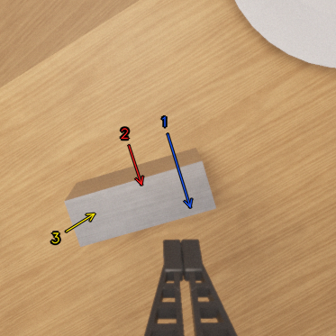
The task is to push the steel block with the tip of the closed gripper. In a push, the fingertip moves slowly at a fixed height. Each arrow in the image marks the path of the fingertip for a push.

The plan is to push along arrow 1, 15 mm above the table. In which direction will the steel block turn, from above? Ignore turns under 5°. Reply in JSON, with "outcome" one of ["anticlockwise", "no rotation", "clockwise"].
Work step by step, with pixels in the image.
The push goes from (167, 133) to (190, 207).
In the image, it goes mostly down.
The center of mass is at (141, 194).
The push's line passes right of the center of mass.
Pushing down, right of the center of mass, turns it clockwise.
Answer: {"outcome": "clockwise"}
